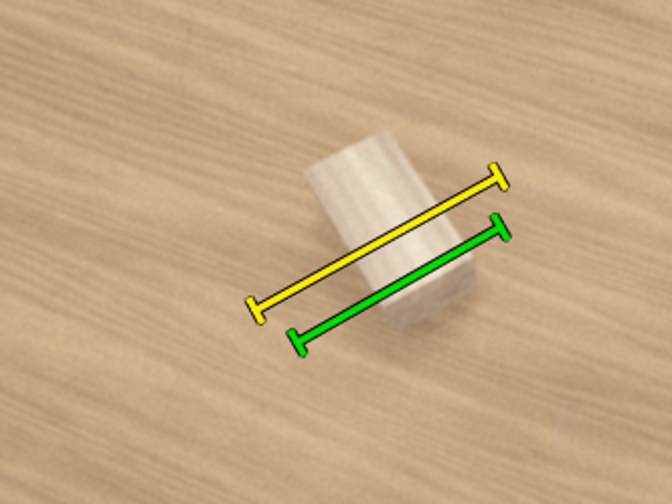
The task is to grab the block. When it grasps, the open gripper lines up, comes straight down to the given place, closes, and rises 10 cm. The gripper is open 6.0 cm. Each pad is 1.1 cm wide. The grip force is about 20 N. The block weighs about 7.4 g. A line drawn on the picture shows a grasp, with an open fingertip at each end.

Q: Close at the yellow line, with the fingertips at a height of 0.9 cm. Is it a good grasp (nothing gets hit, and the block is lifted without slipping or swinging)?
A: Yes
